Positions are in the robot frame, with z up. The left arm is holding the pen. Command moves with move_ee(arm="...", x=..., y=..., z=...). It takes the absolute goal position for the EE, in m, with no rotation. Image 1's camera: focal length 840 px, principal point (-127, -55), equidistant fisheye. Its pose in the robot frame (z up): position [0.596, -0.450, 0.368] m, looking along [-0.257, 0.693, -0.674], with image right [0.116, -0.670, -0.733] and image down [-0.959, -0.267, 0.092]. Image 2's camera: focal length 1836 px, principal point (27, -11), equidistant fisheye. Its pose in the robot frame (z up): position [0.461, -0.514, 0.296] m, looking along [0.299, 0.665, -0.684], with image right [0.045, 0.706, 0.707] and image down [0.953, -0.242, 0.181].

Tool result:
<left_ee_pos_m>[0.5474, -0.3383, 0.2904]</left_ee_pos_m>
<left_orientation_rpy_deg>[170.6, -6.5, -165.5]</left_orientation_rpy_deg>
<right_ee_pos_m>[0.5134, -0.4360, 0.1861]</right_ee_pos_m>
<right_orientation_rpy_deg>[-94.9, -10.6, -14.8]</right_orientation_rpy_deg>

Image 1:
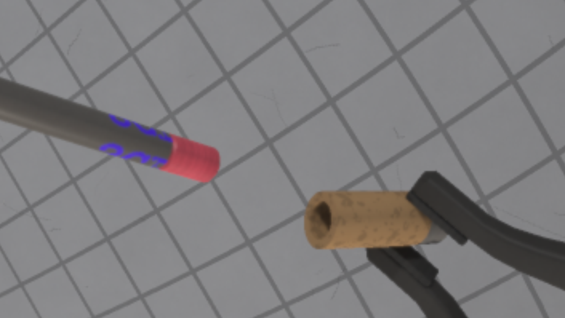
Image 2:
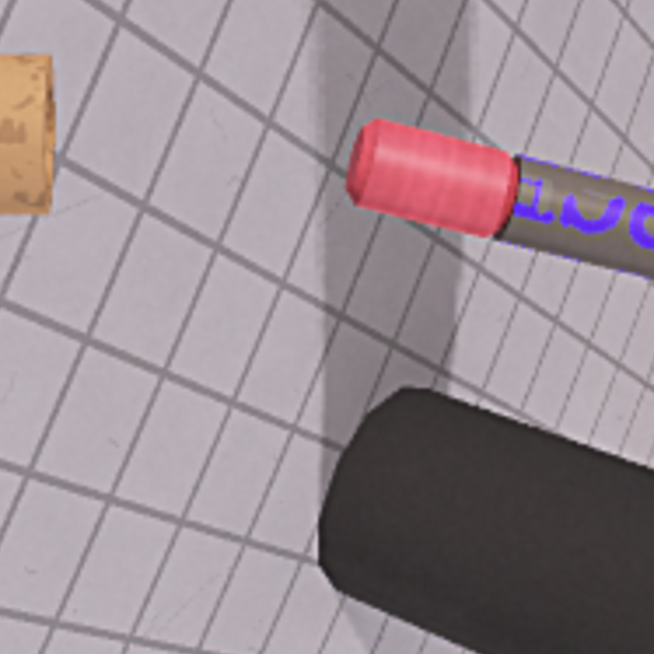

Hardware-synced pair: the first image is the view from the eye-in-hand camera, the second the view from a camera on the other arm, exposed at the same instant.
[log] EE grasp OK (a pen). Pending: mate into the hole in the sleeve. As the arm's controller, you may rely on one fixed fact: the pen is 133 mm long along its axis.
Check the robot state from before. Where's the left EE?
[0.5474, -0.3383, 0.2904]
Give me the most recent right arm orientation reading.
[-94.9, -10.6, -14.8]
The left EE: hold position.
move_ee(arm="left", x=0.5474, y=-0.3383, z=0.2904)
